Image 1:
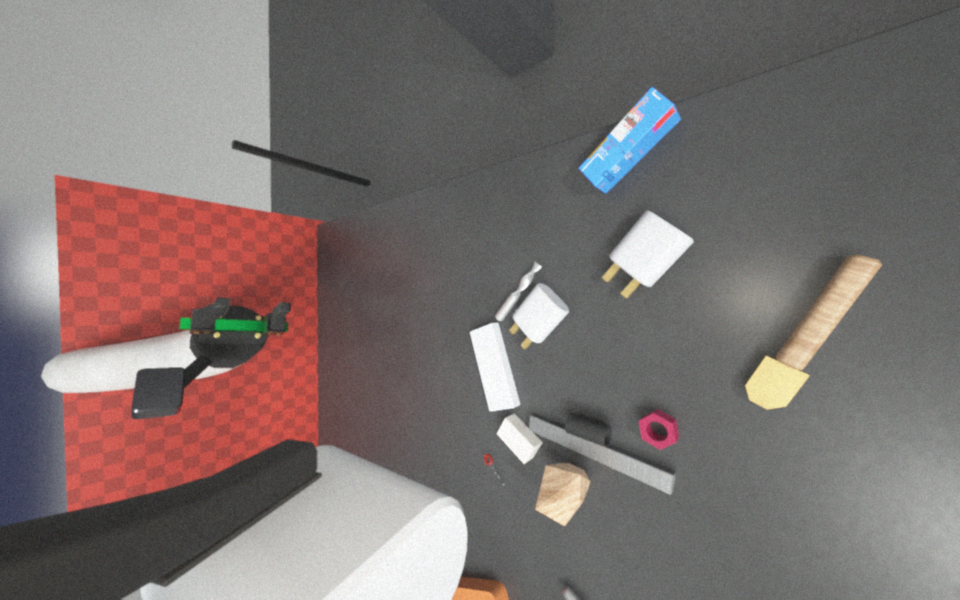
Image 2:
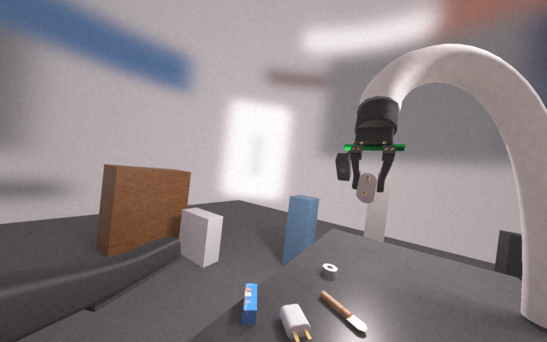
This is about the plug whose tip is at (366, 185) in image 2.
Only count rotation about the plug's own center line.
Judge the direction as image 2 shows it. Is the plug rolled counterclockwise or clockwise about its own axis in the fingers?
clockwise

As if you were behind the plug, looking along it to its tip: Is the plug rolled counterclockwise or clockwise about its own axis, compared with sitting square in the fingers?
counterclockwise

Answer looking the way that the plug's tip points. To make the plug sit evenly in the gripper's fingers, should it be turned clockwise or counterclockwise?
clockwise
